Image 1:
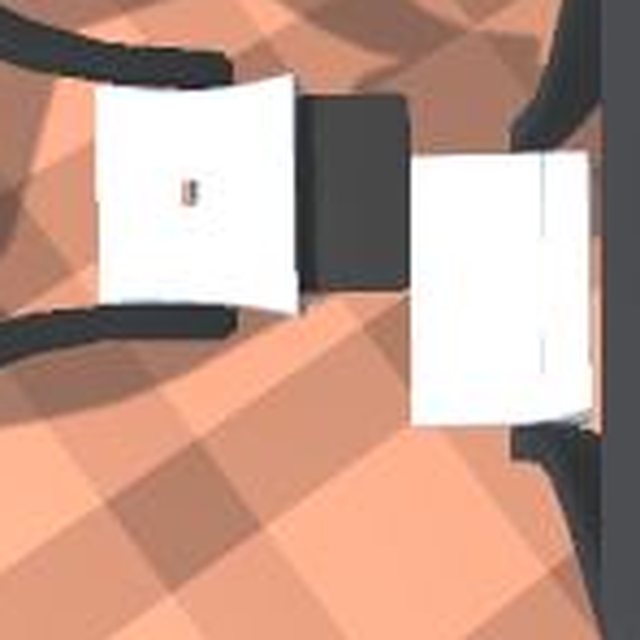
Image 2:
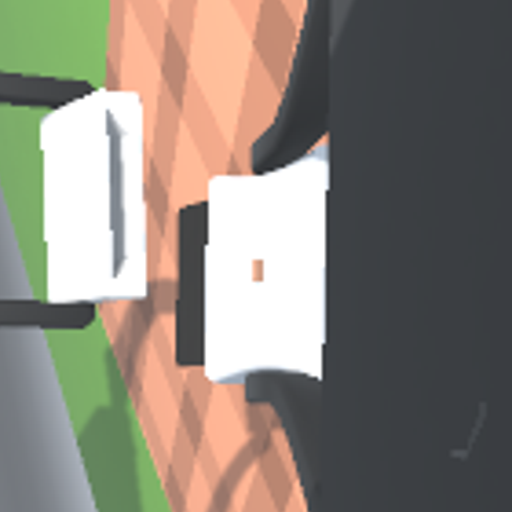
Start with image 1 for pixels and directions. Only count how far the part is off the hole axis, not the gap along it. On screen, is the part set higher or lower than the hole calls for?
higher
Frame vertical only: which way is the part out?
Toward the top
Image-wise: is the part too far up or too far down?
Too far up
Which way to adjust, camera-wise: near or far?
Near.
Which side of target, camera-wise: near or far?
Far.
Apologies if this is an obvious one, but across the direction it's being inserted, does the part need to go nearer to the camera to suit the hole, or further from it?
nearer
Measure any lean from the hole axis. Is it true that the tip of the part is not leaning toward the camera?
Yes
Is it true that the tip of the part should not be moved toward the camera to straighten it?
No
